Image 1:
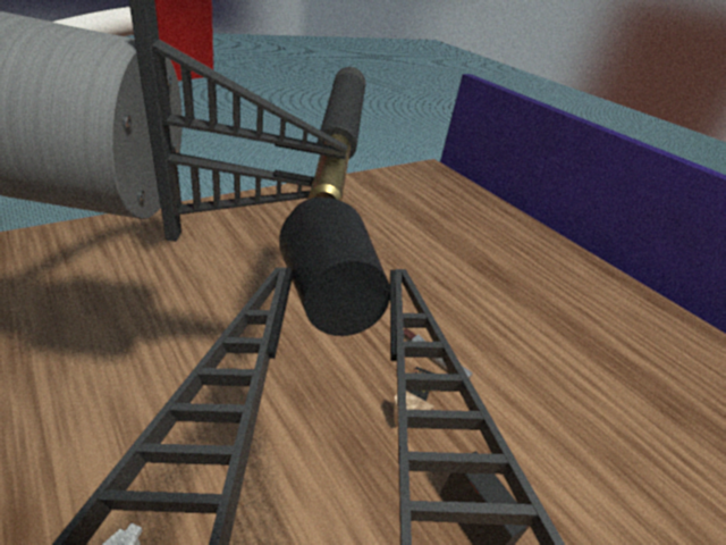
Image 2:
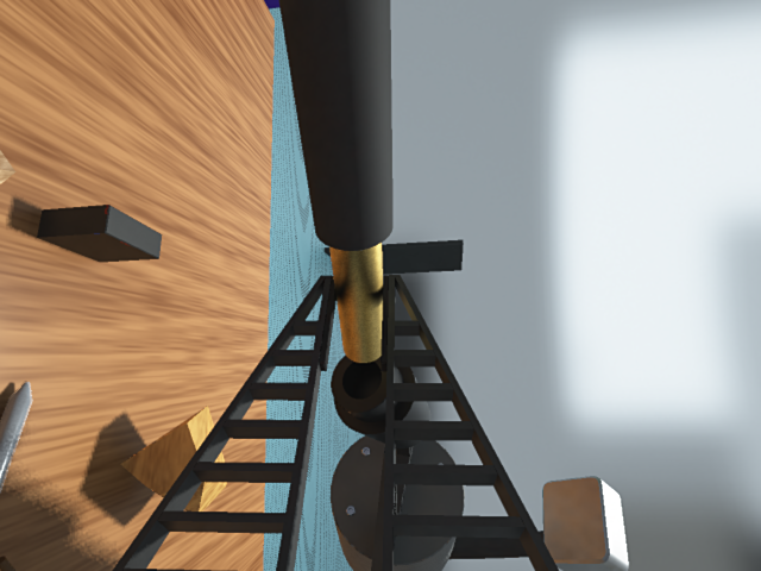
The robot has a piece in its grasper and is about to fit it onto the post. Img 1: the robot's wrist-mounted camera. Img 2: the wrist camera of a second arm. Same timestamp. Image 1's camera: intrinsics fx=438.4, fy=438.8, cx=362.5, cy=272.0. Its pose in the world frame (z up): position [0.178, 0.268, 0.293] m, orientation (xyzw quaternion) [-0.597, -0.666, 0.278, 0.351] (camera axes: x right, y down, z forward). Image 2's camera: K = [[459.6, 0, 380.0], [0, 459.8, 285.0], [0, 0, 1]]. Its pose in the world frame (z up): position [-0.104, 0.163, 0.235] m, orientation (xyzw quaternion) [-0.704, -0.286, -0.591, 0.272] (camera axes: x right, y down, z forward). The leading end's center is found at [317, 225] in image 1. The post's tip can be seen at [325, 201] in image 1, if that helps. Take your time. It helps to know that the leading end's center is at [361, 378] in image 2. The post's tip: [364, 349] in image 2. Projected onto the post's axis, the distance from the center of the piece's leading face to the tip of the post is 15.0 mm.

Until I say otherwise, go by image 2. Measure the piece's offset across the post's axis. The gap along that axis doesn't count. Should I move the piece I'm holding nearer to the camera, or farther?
I should move it farther.
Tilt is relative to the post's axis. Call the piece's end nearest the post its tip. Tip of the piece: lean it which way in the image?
Right
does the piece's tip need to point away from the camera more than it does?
yes
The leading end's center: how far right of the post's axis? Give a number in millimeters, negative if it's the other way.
-2
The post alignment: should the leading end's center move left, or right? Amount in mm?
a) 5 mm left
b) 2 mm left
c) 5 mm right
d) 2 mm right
d
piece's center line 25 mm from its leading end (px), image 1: [329, 254]
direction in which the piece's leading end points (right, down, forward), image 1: [-0.25, -0.48, 0.84]
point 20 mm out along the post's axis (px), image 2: [367, 384]
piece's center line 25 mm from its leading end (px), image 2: [383, 399]
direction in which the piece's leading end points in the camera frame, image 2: [-0.30, -0.49, -0.81]
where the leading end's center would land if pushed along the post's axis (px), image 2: [359, 352]
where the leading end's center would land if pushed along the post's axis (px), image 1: [322, 204]
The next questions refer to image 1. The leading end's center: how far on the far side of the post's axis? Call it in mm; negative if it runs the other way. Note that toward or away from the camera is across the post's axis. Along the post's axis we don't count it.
2
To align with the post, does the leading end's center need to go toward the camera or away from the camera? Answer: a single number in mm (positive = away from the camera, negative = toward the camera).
-2
